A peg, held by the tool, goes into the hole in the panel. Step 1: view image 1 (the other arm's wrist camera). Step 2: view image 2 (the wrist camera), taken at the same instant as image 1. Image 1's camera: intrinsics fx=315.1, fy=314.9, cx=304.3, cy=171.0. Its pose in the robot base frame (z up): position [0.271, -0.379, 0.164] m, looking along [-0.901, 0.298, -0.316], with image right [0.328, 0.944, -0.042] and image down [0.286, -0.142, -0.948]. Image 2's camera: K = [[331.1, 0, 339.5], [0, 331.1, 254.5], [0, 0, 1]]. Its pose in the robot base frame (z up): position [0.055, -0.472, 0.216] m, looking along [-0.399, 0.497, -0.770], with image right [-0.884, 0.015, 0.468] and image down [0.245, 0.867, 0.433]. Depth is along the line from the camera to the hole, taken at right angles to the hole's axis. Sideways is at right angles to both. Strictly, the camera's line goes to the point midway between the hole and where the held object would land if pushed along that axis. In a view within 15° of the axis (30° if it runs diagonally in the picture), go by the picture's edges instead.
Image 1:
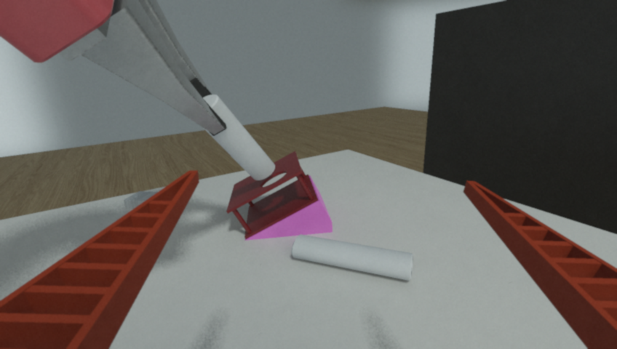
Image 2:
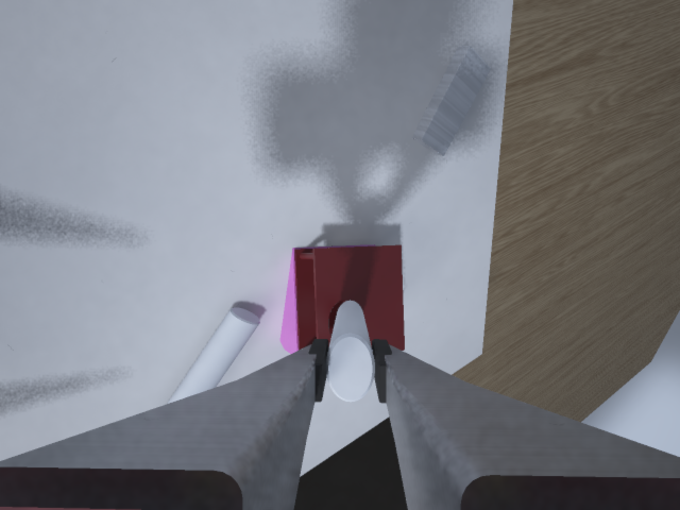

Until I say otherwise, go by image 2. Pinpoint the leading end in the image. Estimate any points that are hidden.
(350, 319)

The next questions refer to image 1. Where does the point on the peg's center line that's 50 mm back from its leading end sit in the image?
(237, 142)

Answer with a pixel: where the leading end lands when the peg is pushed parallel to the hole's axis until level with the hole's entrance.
(269, 180)

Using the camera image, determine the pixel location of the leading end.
(264, 171)

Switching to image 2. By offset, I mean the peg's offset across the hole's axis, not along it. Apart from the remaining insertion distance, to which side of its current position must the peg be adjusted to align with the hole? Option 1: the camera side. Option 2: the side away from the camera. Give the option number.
2

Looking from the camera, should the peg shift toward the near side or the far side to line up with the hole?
Far side

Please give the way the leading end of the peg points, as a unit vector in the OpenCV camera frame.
[0.03, 0.01, 1.00]

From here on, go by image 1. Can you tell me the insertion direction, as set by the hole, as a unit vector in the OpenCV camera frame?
[0.47, 0.82, 0.32]

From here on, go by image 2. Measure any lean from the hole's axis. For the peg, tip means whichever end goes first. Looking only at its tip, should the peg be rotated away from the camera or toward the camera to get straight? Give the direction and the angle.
Toward the camera, 30.2°

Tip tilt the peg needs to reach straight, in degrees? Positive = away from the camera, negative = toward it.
-30.2°

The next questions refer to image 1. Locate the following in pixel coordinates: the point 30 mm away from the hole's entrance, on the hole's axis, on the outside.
(258, 154)

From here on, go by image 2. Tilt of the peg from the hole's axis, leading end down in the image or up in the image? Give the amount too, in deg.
up, 10.4 degrees

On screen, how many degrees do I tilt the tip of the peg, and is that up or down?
10.4°, down

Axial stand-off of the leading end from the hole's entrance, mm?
11.4 mm

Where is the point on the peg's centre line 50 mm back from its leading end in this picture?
(350, 336)

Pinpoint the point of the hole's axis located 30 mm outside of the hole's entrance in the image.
(367, 330)

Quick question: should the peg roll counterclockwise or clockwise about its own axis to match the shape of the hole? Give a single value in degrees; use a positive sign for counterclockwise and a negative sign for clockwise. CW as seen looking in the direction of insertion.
2.6

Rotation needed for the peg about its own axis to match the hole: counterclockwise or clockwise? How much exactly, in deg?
counterclockwise, 2.6 degrees

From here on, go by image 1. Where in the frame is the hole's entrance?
(273, 178)

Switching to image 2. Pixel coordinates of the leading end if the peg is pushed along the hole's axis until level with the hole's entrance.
(341, 316)

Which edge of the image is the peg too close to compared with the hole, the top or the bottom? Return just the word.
top

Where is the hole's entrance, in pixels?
(343, 322)

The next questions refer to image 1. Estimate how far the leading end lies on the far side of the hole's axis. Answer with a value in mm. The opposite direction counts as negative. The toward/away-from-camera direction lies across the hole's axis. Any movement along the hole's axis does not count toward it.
-0.5

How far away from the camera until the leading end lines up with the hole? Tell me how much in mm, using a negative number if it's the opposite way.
0.5
